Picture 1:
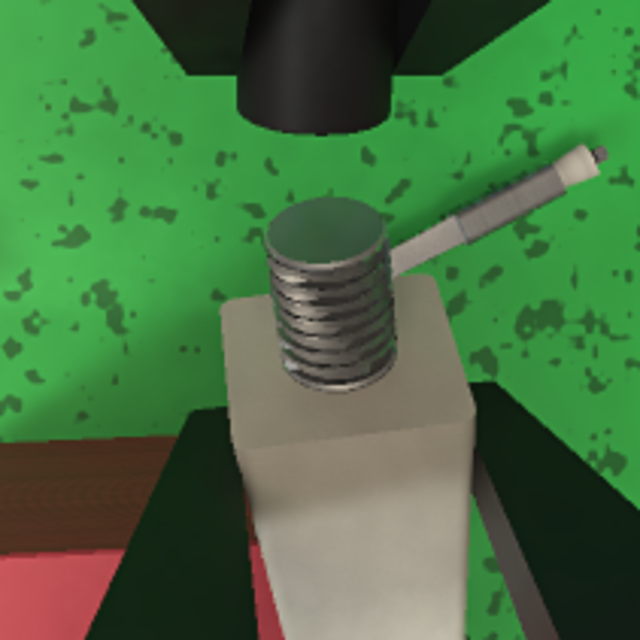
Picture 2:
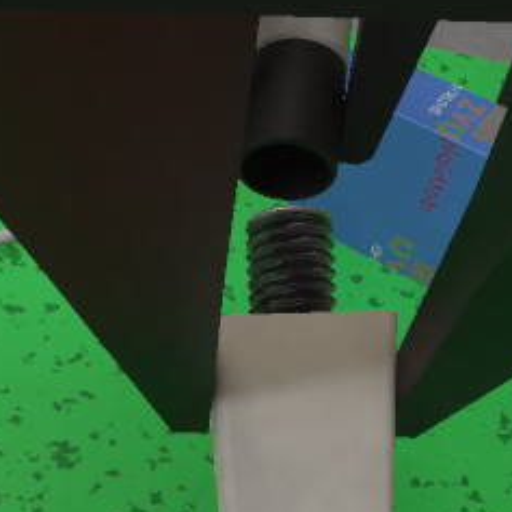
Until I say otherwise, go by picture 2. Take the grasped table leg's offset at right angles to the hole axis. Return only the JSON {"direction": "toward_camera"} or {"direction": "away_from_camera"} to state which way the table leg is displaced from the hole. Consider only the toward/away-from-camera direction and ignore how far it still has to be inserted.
{"direction": "toward_camera"}
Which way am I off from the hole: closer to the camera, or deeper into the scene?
Closer to the camera.
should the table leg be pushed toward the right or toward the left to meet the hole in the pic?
toward the left
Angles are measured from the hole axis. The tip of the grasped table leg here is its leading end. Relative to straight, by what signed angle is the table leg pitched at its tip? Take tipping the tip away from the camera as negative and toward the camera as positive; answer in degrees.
+12°
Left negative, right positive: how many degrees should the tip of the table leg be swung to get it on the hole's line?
9°
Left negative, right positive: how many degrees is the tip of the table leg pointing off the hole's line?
-9°
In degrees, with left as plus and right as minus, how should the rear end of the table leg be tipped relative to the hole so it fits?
+9°
